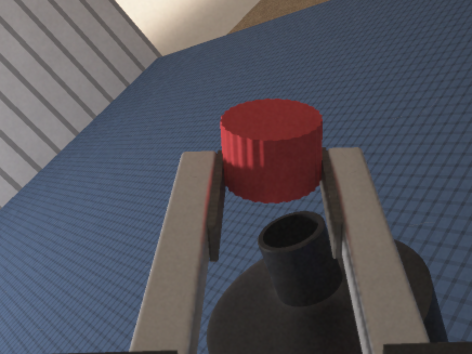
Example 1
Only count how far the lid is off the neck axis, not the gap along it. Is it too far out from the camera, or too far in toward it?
Too far in toward the camera, 1 mm.
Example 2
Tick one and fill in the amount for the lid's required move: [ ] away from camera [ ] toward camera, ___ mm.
Away from camera, 1 mm
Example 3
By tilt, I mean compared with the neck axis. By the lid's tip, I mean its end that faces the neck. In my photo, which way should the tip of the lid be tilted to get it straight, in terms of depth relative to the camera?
Toward the camera
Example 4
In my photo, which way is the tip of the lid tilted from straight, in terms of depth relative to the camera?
Away from the camera
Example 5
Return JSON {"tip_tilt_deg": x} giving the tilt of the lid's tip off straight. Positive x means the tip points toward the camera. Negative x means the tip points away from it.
{"tip_tilt_deg": -8}
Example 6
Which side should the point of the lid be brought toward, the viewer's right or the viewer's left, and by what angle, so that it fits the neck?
The viewer's right, 16°
